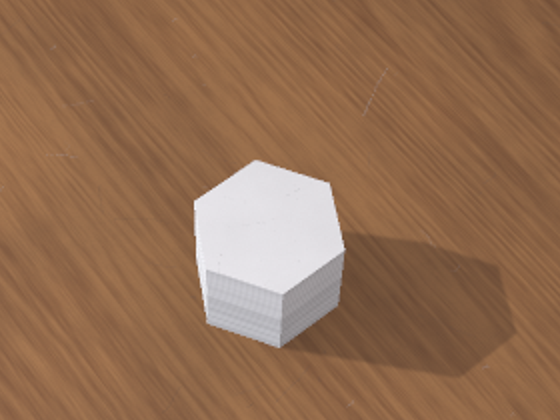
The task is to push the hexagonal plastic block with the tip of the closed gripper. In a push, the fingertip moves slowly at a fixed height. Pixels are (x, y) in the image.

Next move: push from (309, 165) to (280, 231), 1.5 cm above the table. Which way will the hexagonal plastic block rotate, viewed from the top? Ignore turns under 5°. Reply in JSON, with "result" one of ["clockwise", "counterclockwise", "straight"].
{"result": "straight"}
